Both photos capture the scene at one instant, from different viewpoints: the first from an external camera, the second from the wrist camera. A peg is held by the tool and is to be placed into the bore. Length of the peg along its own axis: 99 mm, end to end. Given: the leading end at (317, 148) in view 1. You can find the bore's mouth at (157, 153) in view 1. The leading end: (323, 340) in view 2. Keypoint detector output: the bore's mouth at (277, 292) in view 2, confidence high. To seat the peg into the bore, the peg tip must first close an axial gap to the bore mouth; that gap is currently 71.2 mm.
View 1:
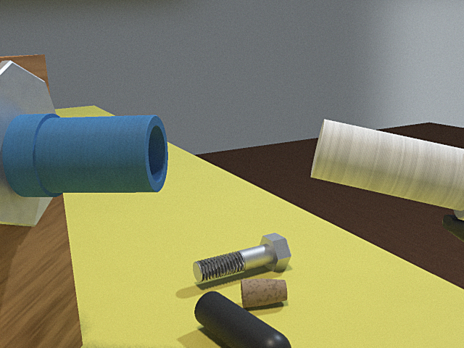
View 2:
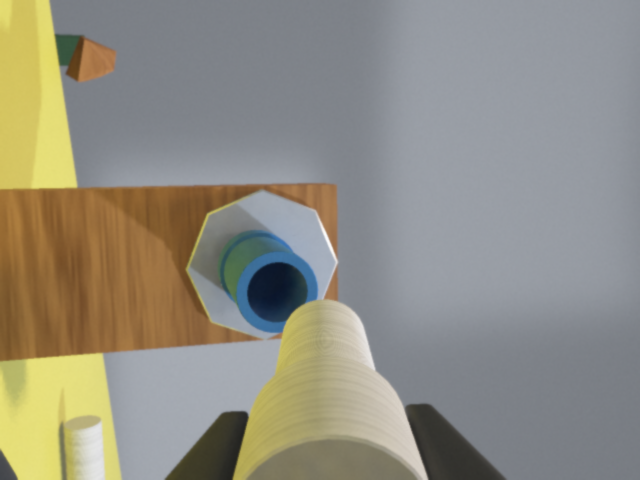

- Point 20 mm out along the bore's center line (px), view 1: (200, 153)
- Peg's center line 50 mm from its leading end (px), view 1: (435, 174)
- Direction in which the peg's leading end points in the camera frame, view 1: [-0.97, -0.22, 0.10]
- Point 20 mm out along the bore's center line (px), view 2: (287, 303)
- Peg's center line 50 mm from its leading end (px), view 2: (326, 405)
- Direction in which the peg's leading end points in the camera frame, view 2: [-0.01, -0.13, 0.99]
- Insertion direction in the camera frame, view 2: [-0.24, -0.12, 0.96]
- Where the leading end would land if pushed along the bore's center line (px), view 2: (280, 292)
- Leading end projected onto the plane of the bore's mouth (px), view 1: (157, 150)

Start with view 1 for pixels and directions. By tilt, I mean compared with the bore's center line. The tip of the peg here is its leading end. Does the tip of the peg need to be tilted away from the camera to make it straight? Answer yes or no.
yes

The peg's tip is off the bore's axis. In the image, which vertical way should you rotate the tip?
Down

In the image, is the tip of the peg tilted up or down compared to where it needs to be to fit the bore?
up

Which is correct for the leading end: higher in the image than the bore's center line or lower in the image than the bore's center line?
Higher

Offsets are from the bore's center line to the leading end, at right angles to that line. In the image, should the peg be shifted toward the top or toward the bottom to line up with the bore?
Toward the bottom

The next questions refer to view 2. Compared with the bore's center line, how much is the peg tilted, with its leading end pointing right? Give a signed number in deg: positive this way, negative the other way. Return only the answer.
14

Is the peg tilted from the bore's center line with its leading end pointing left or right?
Right
